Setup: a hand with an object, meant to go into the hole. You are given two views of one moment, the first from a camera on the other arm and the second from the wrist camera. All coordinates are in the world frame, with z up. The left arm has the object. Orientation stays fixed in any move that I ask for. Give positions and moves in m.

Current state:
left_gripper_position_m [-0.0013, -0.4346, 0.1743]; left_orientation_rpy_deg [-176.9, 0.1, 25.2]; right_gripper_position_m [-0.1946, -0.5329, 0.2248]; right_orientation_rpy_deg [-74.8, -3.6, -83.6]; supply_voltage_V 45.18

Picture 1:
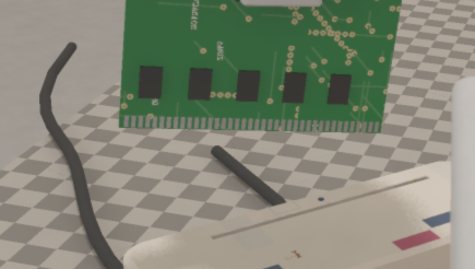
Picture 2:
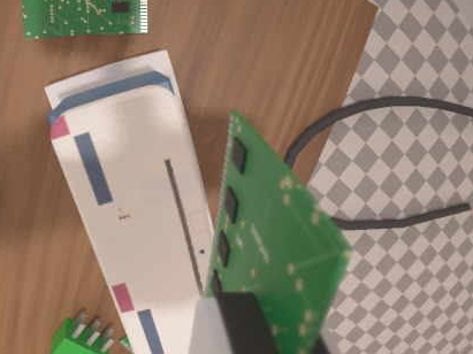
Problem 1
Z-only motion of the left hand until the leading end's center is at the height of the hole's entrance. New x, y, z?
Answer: [-0.0013, -0.4346, 0.1463]
